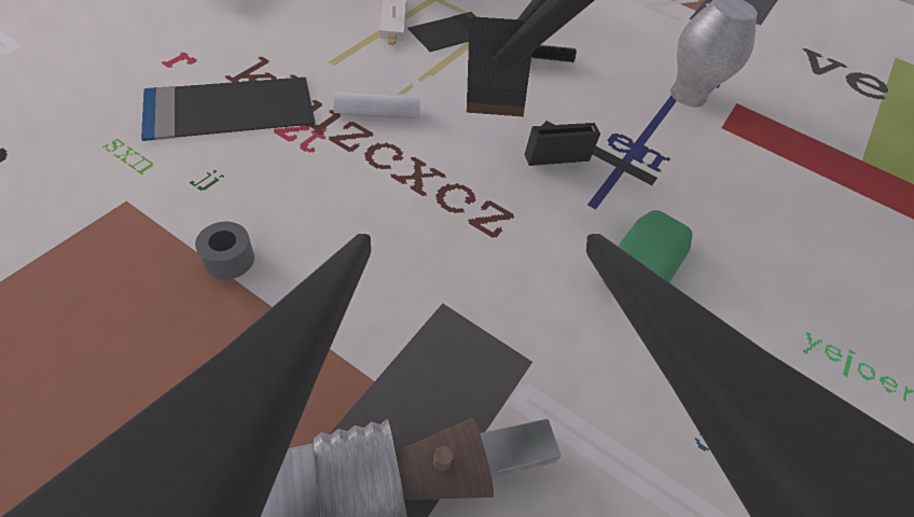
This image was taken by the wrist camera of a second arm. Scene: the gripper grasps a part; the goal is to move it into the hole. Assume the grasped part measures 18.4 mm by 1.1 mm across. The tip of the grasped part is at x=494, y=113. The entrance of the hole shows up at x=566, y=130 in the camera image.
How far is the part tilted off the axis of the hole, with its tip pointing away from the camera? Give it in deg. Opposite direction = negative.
+2.5
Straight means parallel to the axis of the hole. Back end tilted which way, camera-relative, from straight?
Toward the camera.
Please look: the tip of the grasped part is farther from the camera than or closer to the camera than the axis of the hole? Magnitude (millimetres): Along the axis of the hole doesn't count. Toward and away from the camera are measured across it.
closer, 10.5 mm
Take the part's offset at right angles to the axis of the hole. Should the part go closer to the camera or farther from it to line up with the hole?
Farther
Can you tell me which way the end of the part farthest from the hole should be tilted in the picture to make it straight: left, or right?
Right
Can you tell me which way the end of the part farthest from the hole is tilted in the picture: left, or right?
Left
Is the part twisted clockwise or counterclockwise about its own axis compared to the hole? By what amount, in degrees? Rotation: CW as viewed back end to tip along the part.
clockwise, 18.1 degrees
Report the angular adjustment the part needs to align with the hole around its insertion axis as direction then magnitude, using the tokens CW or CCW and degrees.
CCW 18.1
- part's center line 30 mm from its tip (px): x=502, y=28
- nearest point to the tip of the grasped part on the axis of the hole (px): x=572, y=112
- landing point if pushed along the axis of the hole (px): x=491, y=131
